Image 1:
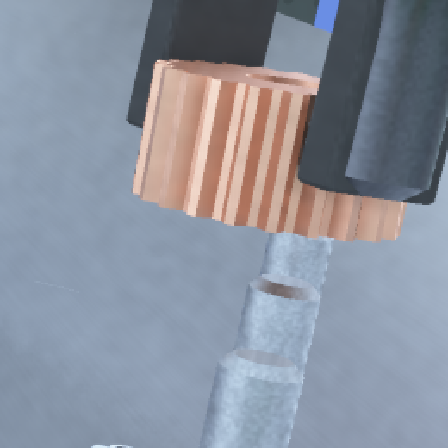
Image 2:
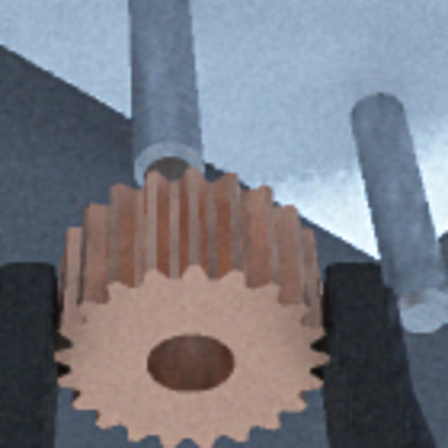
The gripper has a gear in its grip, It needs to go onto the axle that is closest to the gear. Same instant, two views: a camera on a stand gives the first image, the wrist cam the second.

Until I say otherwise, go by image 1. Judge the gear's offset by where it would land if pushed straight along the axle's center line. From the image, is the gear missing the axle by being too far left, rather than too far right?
Yes
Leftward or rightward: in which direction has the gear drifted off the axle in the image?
Leftward
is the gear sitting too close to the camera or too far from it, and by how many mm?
too close to the camera, 5.9 mm
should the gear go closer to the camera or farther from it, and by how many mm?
farther from the camera, 5.9 mm
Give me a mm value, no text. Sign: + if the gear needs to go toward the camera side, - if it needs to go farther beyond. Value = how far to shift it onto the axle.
-5.9
